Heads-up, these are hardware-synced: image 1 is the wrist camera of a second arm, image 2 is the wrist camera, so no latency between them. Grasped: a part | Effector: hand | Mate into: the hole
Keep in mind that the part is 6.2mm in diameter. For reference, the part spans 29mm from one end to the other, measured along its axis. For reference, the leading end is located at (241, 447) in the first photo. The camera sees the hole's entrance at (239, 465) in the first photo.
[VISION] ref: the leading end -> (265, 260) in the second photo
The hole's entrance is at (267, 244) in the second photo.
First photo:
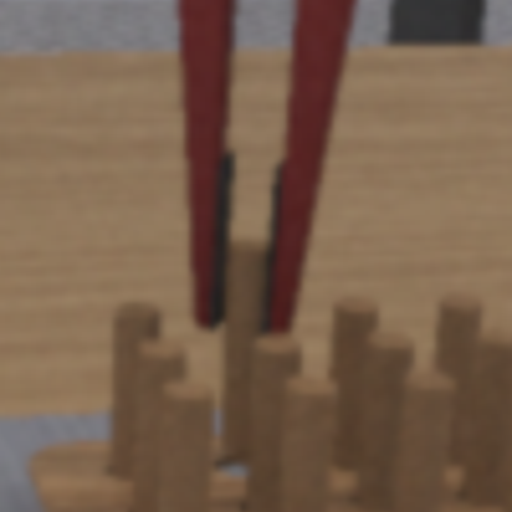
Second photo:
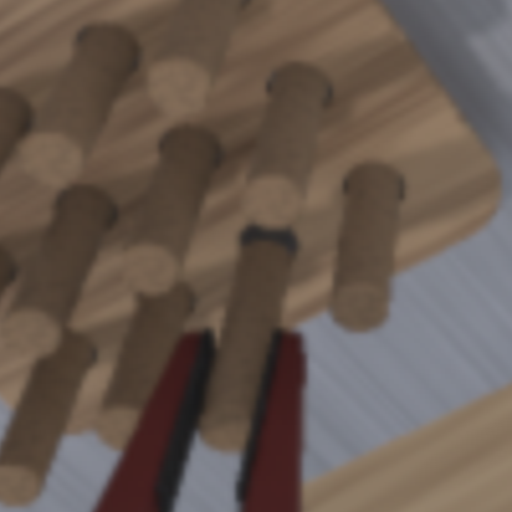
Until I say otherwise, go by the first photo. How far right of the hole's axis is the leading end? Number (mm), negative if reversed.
0.1
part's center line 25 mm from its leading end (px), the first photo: (249, 273)
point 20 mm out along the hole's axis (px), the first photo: (247, 328)
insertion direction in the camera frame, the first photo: [-0.06, 0.92, 0.40]
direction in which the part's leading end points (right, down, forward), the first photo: [-0.05, 0.92, 0.39]
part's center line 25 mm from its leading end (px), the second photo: (234, 403)
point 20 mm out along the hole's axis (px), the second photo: (242, 352)
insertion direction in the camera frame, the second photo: [-0.02, -0.46, 0.89]
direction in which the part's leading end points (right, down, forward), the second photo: [-0.03, -0.46, 0.89]
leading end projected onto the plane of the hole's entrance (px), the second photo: (268, 247)
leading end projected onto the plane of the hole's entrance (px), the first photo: (240, 464)
